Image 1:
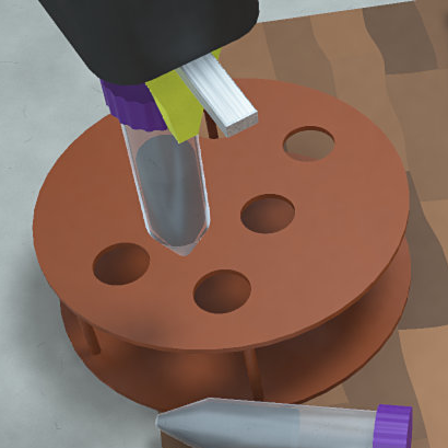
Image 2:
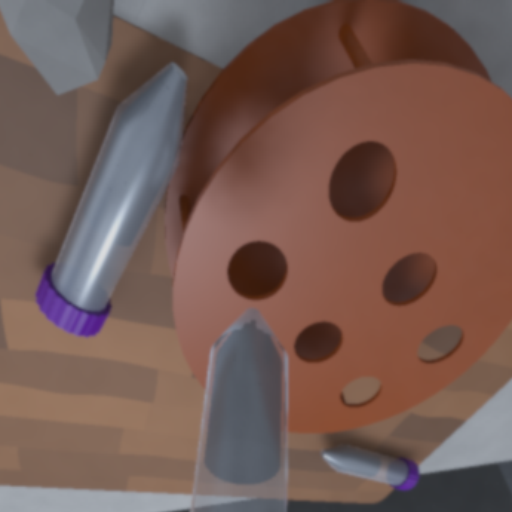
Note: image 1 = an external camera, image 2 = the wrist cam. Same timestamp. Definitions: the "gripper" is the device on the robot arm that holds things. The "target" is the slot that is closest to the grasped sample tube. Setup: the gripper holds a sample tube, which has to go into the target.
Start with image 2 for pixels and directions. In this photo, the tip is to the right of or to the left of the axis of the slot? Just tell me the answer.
left
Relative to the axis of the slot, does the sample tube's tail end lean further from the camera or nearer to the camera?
nearer
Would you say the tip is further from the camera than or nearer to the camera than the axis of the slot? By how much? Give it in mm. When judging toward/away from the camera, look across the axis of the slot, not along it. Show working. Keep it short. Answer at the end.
Image 2: tip at (252, 316), slot at (257, 272)
Image 1: tip at (183, 249), slot at (222, 291)
Let g be the gap along the axis, d the offset away from image 2's camera, and s the offset to the right in image 2
s ≈ -5.7 mm
In image 2 it looks 11.9 mm out along the axis: 0.57 g + 0.82 d + 0.02 s = 11.9
In image 1 it looks -11.3 mm across the axis (right is positive): 0.88 d - 0.48 s = -11.3
Solving: g = 44.0 mm, d = -16.0 mm
Final answer: nearer, 16.0 mm
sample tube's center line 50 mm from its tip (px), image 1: (169, 177)
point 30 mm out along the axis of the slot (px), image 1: (212, 245)
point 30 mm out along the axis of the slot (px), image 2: (269, 322)
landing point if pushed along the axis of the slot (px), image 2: (235, 237)
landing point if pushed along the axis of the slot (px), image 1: (200, 318)
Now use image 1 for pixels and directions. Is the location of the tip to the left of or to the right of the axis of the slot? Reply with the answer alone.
left
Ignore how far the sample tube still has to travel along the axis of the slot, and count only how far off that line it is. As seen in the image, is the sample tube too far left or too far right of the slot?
Too far left
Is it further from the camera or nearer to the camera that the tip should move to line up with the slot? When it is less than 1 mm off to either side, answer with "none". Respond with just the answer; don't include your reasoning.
further
